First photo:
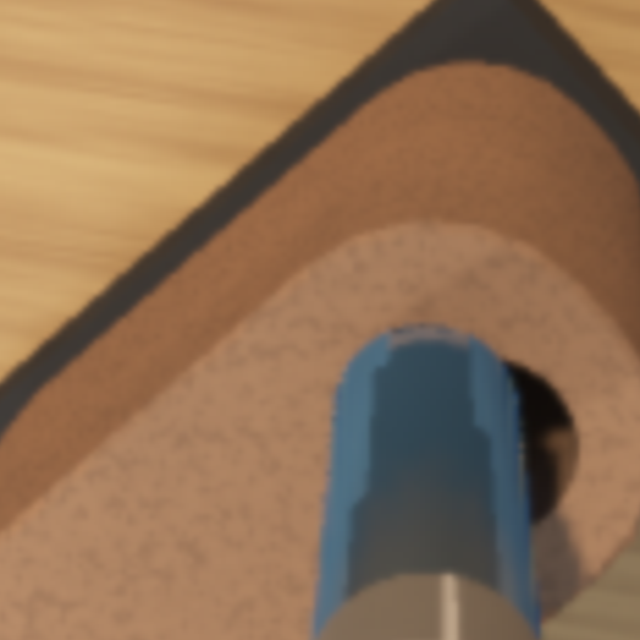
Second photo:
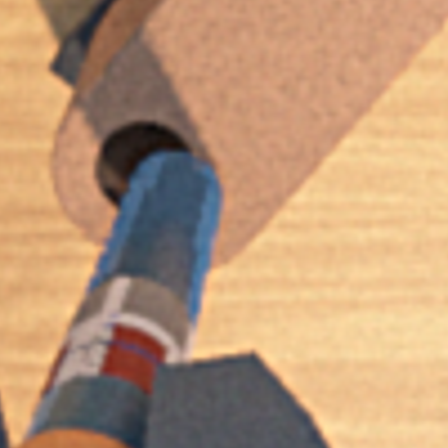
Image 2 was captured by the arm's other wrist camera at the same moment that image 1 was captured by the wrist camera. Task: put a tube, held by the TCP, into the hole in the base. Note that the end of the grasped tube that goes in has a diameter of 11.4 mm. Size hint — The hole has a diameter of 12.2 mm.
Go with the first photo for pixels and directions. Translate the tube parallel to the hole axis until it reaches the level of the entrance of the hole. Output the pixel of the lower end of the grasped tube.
(427, 399)
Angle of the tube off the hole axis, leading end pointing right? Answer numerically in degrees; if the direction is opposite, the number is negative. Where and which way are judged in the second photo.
3.5
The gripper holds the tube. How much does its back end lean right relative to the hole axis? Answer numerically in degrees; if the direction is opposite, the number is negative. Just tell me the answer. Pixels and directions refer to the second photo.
-3.5
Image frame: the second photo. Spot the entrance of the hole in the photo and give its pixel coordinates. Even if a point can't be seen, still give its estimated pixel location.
(145, 169)
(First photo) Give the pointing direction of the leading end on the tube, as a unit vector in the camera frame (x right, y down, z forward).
[-0.09, -0.31, 0.95]
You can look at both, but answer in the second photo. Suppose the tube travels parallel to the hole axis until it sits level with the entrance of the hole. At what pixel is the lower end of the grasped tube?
(176, 191)
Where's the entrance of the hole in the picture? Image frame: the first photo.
(481, 448)
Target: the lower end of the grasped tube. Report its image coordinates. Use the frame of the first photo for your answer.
(426, 407)
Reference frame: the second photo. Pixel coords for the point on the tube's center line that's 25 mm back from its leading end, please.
(154, 266)
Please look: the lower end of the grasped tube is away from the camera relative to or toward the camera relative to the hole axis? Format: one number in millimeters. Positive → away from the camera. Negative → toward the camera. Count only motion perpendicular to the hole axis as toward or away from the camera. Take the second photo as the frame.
2.1
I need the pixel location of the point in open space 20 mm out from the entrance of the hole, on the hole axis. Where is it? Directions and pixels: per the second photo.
(135, 224)
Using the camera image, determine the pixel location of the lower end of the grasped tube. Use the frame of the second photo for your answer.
(176, 196)
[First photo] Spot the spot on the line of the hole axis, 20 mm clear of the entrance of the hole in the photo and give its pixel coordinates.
(468, 551)
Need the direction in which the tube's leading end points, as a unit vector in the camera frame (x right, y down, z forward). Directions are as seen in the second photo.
[0.06, -0.25, 0.96]
